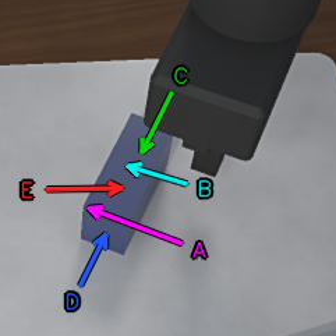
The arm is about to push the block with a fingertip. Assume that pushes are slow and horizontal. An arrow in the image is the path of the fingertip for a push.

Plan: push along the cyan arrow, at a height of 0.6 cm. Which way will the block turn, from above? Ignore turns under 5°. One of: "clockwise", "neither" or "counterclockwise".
counterclockwise
